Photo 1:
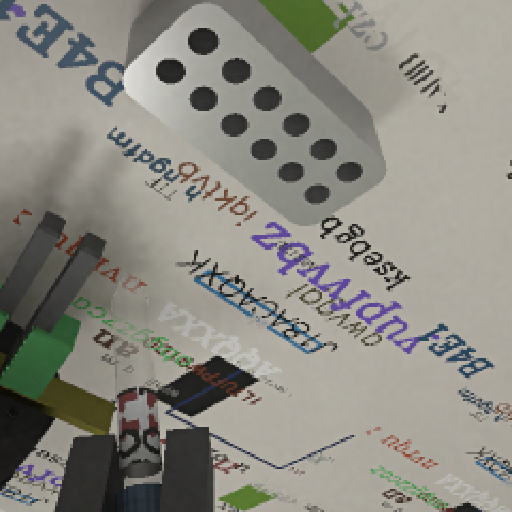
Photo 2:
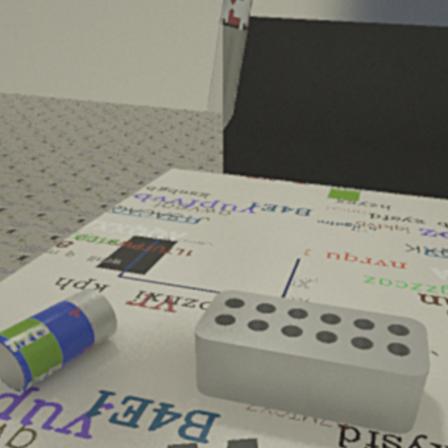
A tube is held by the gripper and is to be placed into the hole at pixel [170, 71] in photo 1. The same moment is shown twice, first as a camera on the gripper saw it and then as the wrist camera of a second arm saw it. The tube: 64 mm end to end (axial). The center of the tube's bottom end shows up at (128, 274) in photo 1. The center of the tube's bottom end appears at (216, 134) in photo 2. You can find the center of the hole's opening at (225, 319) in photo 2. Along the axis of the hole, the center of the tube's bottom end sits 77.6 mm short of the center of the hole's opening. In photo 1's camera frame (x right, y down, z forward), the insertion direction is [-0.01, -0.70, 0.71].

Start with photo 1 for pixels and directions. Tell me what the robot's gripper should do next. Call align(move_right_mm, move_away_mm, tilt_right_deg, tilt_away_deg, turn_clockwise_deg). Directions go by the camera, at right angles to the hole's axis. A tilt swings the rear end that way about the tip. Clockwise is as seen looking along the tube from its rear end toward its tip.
align(6.6, -7.9, -8, -6, 0)
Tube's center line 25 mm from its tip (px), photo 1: (134, 369)
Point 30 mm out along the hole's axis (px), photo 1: (166, 129)
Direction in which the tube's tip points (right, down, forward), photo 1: [-0.13, -0.78, 0.61]
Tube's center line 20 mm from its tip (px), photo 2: (226, 68)
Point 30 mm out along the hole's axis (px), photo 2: (225, 255)
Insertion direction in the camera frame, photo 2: [-0.05, 0.86, 0.51]
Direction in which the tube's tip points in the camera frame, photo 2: [-0.21, 0.82, 0.53]
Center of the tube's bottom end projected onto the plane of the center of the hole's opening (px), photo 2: (216, 332)
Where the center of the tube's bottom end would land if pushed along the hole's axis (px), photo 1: (147, 90)
